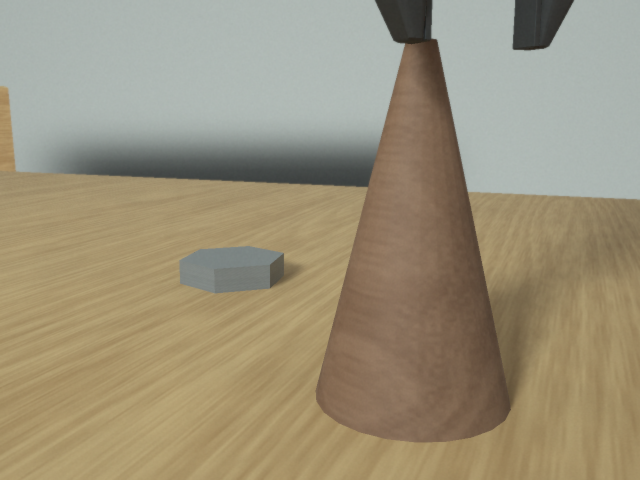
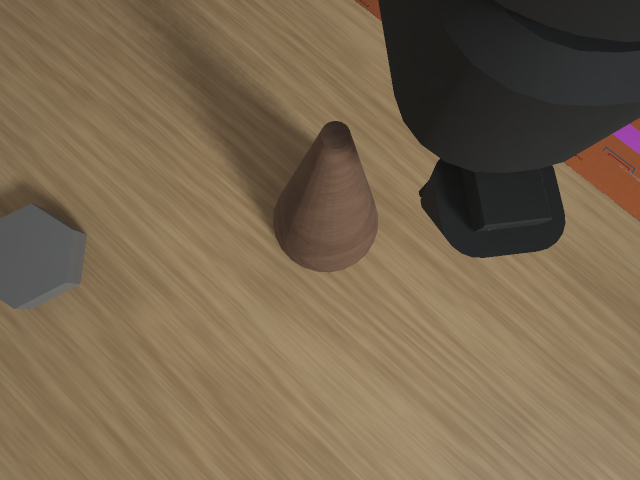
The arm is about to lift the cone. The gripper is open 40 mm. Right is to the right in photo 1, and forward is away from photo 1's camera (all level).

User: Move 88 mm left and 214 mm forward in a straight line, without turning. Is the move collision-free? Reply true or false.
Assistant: true
